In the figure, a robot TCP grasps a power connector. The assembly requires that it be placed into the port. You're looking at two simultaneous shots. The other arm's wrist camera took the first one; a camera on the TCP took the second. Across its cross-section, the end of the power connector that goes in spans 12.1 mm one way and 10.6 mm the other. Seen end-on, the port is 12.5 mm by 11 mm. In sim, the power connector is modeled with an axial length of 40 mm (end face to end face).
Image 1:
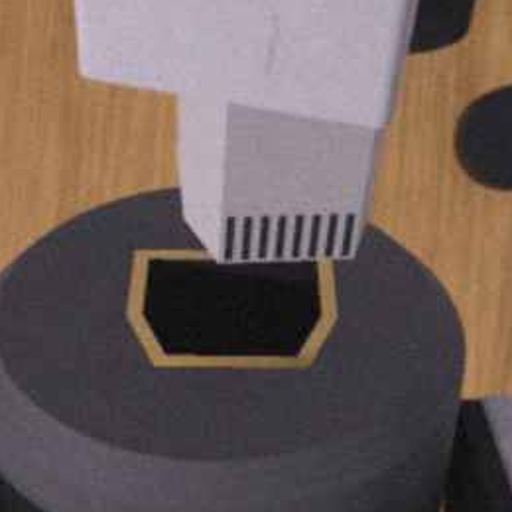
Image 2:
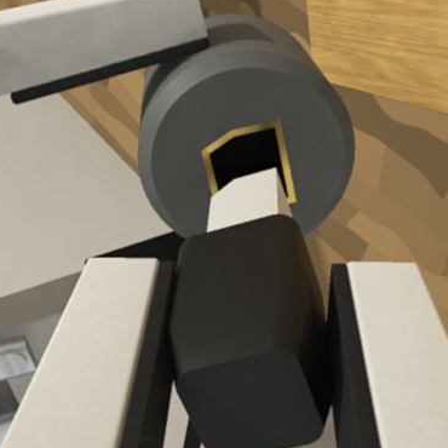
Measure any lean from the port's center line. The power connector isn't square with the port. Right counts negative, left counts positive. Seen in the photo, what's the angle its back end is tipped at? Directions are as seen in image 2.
7.7°

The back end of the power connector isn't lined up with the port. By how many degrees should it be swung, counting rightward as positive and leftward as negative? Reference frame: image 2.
+7.7°

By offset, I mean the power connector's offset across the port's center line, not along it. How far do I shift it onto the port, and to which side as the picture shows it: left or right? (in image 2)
0.8 mm to the right

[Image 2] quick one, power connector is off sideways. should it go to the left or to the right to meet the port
to the right

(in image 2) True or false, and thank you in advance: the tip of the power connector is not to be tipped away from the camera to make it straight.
False

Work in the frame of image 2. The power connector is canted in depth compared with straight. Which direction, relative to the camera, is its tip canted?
Toward the camera

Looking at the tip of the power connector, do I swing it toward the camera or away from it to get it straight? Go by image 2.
Away

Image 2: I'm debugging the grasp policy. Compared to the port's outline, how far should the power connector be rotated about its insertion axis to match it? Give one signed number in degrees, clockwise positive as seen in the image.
6.6°

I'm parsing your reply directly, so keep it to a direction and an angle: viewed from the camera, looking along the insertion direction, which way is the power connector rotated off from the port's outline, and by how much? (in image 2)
counterclockwise 6.6°

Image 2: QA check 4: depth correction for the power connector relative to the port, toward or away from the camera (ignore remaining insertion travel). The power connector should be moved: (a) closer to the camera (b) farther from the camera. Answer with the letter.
a

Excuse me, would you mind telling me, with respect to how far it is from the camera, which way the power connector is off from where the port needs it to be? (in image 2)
Too far from the camera
